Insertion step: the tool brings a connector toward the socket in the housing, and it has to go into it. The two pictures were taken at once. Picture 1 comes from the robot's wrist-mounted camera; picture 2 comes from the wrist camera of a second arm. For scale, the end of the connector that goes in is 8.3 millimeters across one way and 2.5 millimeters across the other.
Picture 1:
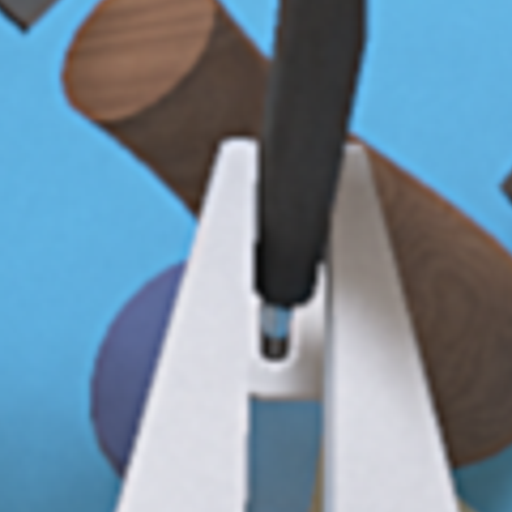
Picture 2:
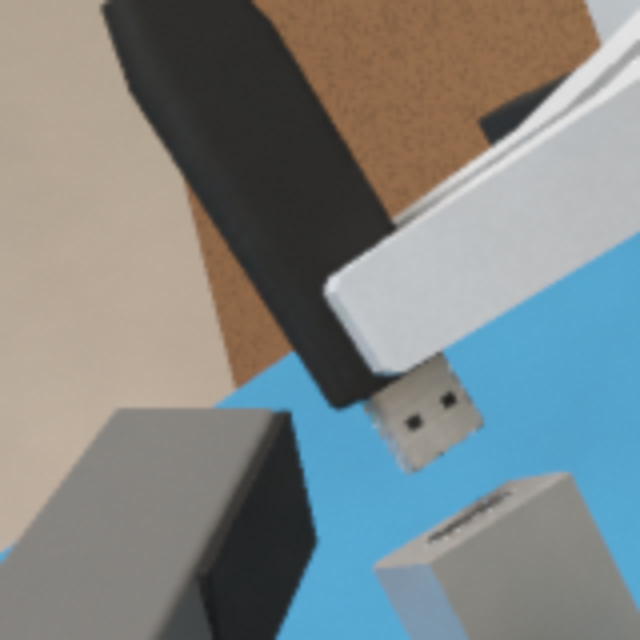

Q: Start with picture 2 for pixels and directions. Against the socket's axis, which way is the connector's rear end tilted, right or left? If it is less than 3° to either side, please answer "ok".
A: left
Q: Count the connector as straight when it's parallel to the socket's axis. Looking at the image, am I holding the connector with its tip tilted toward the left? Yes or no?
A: No
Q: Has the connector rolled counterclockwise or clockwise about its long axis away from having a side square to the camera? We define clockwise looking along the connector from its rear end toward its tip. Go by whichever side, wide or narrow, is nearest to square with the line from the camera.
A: counterclockwise
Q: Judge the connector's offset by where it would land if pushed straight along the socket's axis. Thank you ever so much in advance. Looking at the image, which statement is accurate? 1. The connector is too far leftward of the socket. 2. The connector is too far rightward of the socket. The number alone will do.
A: 2
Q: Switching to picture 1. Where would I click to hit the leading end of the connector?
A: [277, 294]
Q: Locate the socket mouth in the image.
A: [275, 318]
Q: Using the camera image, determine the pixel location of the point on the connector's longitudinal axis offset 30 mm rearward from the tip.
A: [317, 40]
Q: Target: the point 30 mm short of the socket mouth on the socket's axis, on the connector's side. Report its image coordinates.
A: [292, 105]
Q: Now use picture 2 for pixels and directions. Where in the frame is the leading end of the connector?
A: [446, 449]
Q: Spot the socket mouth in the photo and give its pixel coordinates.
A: [470, 516]
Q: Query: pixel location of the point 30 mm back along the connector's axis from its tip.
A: [234, 108]
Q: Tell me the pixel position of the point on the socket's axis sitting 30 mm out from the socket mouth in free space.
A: [289, 168]
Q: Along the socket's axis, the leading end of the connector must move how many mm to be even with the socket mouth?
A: 5.6 mm
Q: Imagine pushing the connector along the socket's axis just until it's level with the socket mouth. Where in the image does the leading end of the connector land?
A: [478, 511]
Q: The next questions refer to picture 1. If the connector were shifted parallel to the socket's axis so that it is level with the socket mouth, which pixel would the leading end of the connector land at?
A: [274, 326]
